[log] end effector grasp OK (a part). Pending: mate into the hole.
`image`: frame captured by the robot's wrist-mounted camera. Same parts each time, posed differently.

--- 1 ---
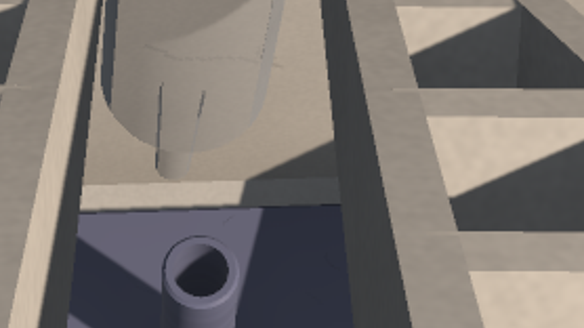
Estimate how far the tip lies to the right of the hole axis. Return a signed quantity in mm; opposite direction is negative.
-3.5
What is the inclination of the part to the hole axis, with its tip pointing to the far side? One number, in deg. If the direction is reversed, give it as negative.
0
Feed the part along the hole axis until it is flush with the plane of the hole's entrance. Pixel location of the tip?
(170, 263)

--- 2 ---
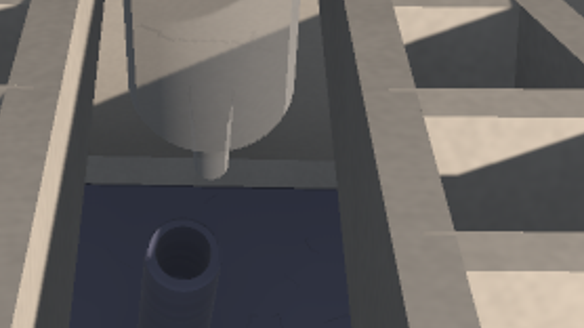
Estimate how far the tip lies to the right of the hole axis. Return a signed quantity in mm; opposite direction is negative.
1.6
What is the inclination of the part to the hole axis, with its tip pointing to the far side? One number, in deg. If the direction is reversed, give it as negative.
-1
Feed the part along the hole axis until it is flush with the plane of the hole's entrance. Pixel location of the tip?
(197, 253)

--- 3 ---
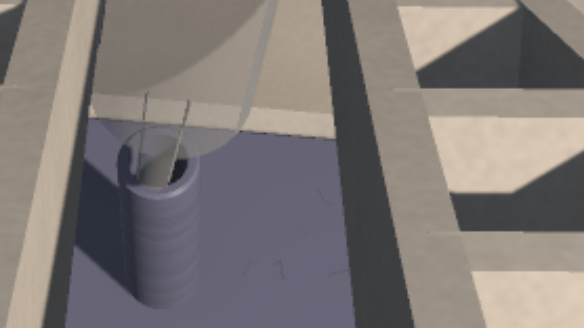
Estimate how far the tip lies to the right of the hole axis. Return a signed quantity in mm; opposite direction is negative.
-0.6
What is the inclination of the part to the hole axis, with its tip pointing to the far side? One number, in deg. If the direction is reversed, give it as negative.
2
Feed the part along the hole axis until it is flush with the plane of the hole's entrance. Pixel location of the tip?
(154, 188)

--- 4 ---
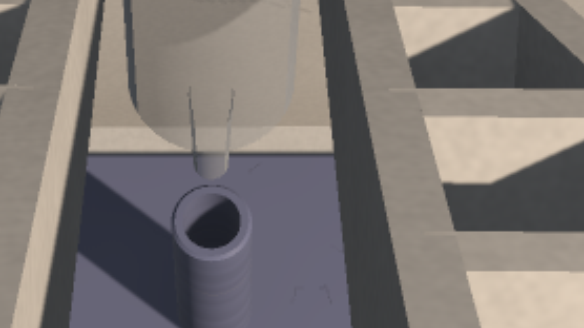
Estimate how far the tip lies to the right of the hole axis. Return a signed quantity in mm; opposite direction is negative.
0.1
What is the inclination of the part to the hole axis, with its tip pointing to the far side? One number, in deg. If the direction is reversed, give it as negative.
-2
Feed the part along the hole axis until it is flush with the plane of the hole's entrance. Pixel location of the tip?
(212, 210)

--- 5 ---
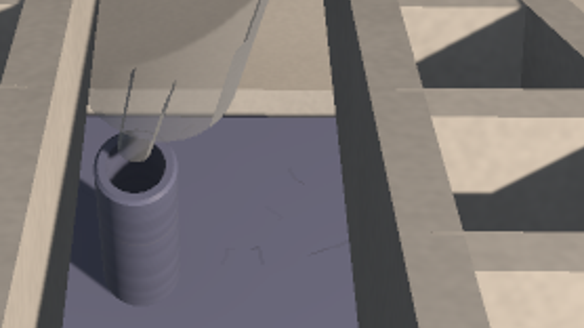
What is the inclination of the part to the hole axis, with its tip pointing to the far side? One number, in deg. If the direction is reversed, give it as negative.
3
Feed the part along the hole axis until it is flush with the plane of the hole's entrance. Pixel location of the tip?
(135, 153)

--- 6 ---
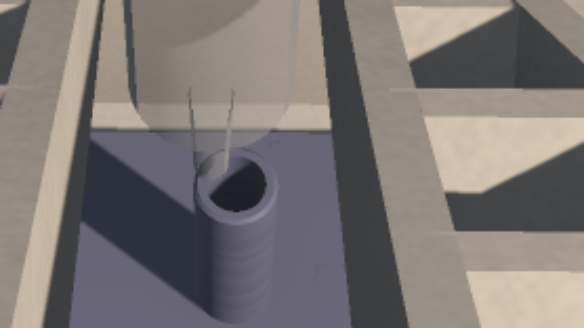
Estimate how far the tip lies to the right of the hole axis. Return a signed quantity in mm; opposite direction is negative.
-2.7
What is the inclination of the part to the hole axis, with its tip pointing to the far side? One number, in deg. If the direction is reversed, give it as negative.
0
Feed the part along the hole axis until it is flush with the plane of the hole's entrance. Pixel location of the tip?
(210, 171)

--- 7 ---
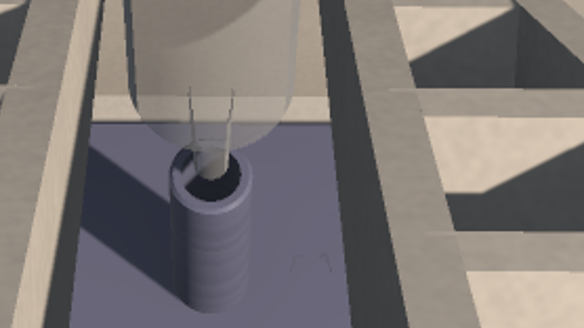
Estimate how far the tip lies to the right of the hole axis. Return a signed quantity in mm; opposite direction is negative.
0.0
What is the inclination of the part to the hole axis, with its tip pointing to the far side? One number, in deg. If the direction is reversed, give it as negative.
0
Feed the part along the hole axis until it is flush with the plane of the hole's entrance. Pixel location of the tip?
(210, 173)

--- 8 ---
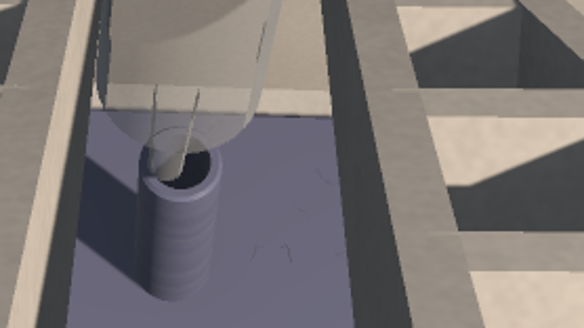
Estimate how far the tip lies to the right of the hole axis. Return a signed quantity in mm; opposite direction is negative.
-1.6
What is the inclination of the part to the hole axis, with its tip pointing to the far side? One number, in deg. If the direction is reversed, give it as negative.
-1
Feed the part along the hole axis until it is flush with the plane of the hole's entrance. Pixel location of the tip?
(164, 174)
